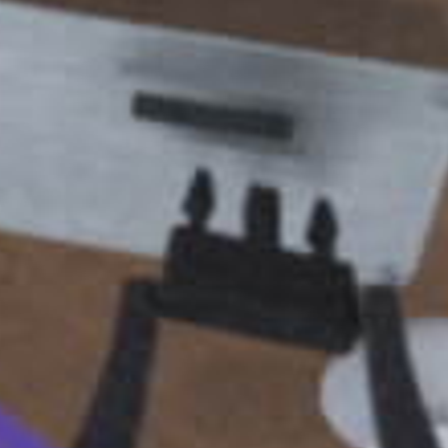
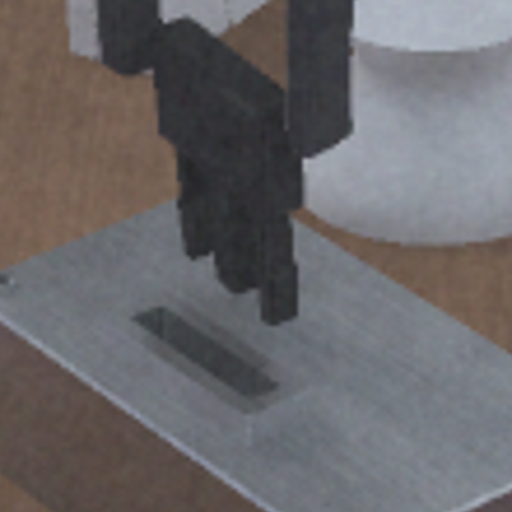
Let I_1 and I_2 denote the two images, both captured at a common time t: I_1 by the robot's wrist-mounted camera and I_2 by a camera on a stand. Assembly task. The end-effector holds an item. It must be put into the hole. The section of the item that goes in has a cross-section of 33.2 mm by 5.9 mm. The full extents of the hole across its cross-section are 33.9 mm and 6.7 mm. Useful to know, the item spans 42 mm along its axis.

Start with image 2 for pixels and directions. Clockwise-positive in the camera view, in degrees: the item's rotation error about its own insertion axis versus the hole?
7°
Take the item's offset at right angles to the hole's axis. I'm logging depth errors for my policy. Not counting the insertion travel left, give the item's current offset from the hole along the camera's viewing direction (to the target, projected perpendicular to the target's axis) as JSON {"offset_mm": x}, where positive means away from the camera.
{"offset_mm": 20.8}
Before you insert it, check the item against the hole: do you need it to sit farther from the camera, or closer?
Closer
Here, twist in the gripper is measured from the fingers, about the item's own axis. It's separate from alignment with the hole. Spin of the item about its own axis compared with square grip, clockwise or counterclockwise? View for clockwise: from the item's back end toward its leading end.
Clockwise
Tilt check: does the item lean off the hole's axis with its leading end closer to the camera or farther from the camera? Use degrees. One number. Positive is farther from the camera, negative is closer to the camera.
1
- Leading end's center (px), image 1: (261, 194)
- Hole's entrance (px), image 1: (212, 117)
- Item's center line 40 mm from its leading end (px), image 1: (260, 318)
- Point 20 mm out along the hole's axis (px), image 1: (206, 174)
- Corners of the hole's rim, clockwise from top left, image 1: (132, 90), (297, 116), (291, 143), (129, 117)
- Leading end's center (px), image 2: (240, 284)
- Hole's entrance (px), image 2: (204, 351)
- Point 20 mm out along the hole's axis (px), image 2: (200, 245)
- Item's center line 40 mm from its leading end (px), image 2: (223, 72)
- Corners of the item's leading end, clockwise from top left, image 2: (183, 252), (212, 241), (299, 316), (270, 327)
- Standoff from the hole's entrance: 0.3 mm
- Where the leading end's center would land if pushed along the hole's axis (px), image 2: (240, 285)
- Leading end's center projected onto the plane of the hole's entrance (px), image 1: (261, 194)
